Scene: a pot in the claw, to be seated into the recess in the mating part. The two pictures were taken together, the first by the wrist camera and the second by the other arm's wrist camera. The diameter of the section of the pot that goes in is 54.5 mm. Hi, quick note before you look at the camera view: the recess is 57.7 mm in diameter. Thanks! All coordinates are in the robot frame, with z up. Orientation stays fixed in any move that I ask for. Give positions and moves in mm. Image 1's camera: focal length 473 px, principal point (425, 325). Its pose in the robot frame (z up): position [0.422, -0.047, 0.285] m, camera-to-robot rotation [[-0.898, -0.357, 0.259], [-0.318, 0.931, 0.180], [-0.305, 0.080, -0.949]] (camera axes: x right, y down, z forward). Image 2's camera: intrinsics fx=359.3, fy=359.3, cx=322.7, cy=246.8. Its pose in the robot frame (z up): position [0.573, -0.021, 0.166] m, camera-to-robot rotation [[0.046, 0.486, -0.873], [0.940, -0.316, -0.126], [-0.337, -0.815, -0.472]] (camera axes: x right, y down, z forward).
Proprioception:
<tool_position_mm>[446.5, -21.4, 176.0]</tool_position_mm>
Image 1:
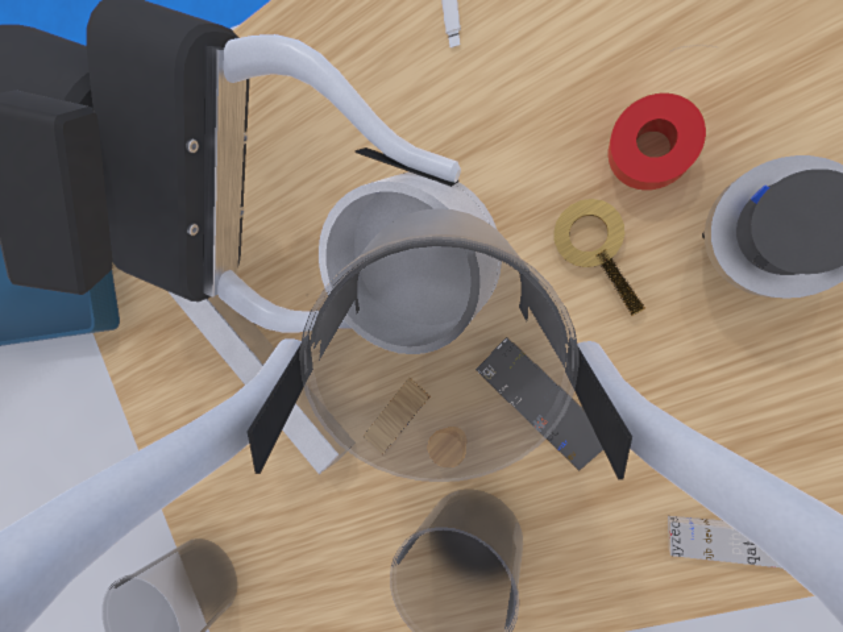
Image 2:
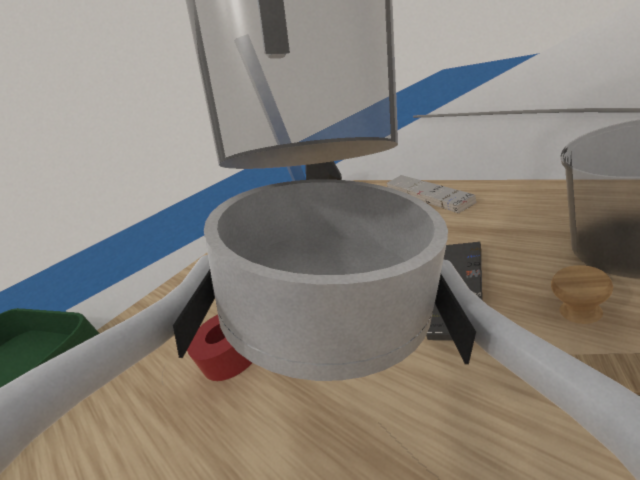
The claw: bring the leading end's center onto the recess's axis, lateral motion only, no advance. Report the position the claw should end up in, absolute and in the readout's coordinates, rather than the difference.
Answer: [467.6, -17.4, 174.5]
